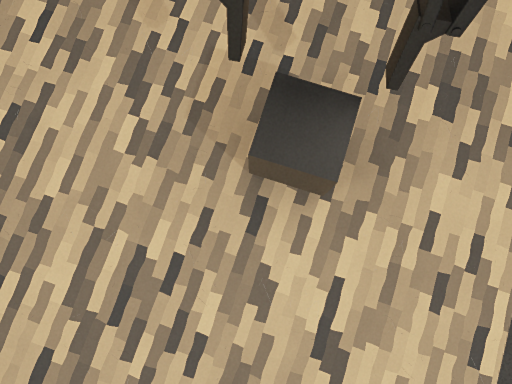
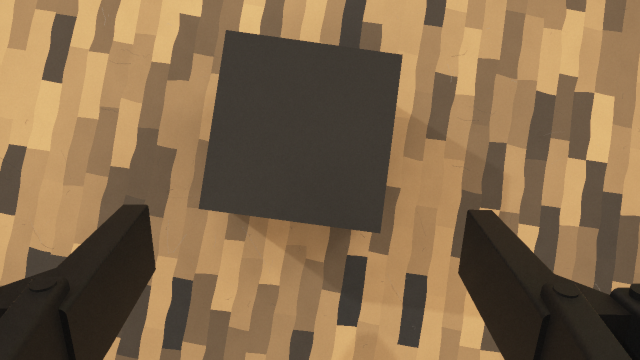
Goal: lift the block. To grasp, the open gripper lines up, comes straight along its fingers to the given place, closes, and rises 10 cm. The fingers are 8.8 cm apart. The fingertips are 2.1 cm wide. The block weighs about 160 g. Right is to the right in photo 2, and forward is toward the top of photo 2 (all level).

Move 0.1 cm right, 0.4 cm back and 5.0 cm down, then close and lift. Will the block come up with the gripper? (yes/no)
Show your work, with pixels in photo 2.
Open fingertips: (198, 242) and (424, 245)
Their height above the table: 1.7 cm
Way in: clear.
The fingers overlap it by 0.8 cm from their tips.
They only catch its edge, so the first finger pushes it aside.
Answer: no

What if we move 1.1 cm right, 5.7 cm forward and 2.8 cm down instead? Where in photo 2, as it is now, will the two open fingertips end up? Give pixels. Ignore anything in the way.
(215, 68) and (465, 74)

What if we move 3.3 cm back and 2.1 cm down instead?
(172, 336) and (444, 339)

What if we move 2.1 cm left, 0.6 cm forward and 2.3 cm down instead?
(111, 217) and (376, 220)

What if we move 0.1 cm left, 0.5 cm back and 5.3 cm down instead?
(193, 244) and (415, 247)

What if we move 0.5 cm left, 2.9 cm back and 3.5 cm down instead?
(168, 316) and (418, 319)

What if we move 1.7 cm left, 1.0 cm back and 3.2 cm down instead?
(131, 263) and (385, 266)

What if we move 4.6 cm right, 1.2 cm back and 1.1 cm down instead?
(316, 275) and (600, 279)
